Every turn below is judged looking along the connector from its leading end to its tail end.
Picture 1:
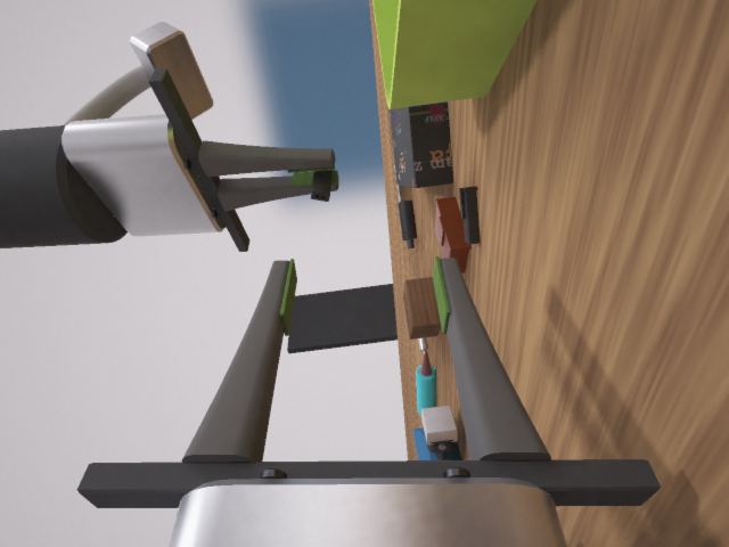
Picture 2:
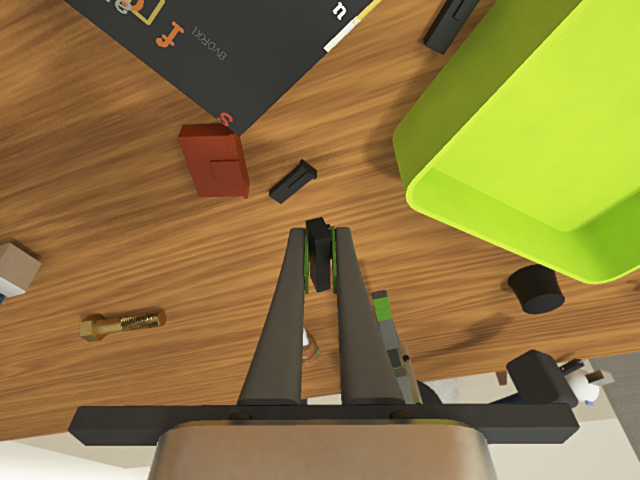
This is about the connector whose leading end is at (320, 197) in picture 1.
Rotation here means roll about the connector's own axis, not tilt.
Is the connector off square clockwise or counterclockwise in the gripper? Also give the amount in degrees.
19° clockwise
